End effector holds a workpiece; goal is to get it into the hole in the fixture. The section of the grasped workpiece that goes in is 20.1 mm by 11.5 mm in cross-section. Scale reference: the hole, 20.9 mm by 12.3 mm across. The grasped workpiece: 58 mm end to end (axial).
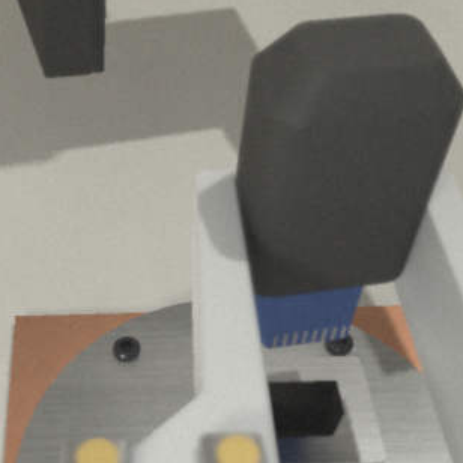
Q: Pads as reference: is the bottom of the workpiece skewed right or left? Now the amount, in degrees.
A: left, 1°
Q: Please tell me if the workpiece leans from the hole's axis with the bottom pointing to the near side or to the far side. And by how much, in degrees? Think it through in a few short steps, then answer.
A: If it were straight, the workpiece would be seen about 40° from end-on
It's seen about 38° from end-on
Its rear end leans 40 - 38 = 2° to the near side, so its bottom points to the far side
So: far side, 2°
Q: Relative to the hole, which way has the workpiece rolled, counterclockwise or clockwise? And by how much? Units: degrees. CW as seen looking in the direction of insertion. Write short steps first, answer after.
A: Across its bottom, its midline runs from (242, 325) to (351, 310)
Matched to the hole, that would run from (240, 318) to (353, 316)
So it's rolled about 8° counterclockwise
So: counterclockwise, 8°
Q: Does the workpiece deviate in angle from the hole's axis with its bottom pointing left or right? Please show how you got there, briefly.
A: Bottom at (297, 317)
50 mm back along its center line: (353, 94)
If it were straight, that would be at (345, 83)
The difference has a component of 10.0 px right
At about 7.55 px/mm, that's 10.0 / 7.55 = 1.3 mm
Its rear end leans asin(1.3 / 50) = 1° that way, so its bottom points left
So: left
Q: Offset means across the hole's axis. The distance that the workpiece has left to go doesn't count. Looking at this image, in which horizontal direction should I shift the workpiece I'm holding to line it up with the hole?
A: To the right.
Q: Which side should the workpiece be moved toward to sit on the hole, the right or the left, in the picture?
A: right
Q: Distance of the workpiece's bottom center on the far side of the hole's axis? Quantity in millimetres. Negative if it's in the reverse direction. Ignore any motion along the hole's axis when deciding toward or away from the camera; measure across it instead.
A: 5.4
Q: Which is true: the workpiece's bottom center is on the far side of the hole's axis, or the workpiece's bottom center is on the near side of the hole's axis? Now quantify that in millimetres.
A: far side, 5.4 mm
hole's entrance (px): (288, 408)
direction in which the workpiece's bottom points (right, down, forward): [-0.02, 0.68, 0.73]
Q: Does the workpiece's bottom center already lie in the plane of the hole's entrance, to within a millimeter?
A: no
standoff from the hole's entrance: 19.9 mm
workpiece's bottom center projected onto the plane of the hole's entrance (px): (283, 383)
